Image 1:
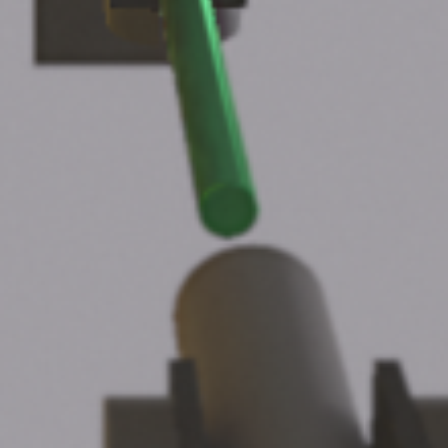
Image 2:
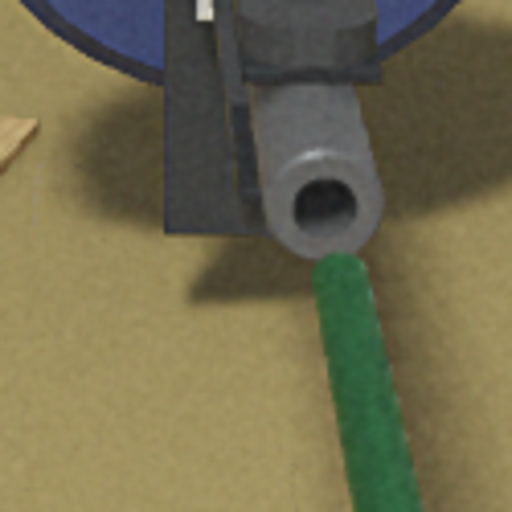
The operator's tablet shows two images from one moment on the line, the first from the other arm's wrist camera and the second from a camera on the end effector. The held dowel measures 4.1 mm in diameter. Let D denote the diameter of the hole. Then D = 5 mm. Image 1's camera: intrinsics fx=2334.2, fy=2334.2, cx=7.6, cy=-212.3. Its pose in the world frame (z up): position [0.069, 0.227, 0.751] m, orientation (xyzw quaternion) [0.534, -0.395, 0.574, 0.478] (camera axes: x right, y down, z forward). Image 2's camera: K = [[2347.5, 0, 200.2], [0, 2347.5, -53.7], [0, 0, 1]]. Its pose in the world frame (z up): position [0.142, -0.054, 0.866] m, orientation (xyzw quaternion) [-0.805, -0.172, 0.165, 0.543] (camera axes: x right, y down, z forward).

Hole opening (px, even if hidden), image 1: (249, 311)
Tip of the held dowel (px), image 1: (228, 212)
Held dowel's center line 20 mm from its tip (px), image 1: (203, 90)
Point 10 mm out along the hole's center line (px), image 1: (233, 235)
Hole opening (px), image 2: (325, 208)
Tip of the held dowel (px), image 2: (339, 277)
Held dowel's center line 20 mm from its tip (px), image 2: (366, 404)
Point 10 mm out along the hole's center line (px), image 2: (335, 259)
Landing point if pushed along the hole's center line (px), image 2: (325, 208)
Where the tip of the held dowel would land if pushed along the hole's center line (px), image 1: (249, 311)
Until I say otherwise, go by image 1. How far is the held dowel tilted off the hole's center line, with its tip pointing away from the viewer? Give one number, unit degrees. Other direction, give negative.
0
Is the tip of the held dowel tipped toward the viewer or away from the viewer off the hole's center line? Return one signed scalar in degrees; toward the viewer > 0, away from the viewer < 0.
0
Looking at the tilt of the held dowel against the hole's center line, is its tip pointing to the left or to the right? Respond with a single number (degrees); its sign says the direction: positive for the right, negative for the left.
0
